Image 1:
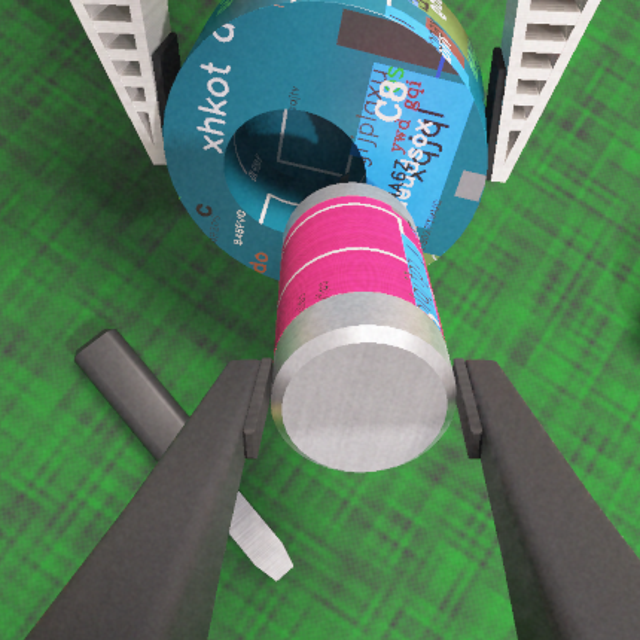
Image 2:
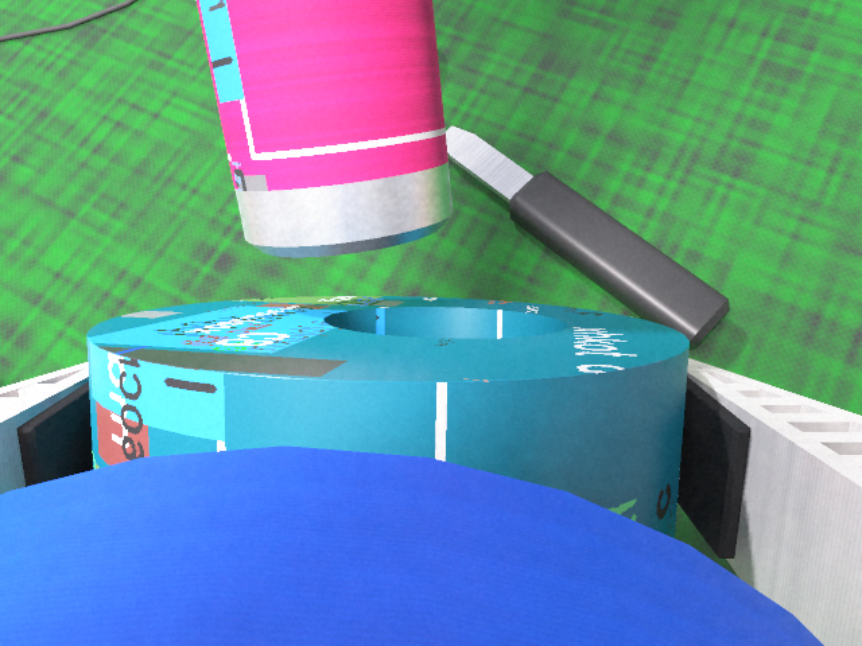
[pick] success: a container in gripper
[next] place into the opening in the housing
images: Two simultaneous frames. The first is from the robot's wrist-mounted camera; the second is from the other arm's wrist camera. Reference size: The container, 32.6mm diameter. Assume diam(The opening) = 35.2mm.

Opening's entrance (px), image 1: (295, 176)
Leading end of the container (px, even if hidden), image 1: (350, 243)
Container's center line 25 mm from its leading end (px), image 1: (354, 295)
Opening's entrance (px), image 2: (445, 320)
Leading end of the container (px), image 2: (352, 234)
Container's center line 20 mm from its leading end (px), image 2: (332, 102)
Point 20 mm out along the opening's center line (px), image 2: (448, 180)
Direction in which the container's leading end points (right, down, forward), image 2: [0.11, 0.94, 0.32]
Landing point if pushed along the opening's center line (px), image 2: (351, 310)
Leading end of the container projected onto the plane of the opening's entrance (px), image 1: (354, 214)

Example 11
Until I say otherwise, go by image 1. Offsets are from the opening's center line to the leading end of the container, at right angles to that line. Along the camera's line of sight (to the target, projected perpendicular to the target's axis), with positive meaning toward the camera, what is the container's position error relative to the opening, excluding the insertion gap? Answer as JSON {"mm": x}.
{"mm": -7.1}

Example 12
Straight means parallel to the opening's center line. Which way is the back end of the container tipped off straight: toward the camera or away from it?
The back end is tipped toward the camera.

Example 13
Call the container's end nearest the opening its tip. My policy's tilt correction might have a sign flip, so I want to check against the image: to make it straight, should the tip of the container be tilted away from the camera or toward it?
The tip should be tilted toward the camera.

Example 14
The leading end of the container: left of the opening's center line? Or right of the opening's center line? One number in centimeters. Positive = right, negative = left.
1.64

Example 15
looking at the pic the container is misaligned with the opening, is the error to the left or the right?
to the right

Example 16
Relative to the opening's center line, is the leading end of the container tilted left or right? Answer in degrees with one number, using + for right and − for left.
-5.4

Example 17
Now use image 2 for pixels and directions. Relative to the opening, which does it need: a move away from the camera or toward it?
toward
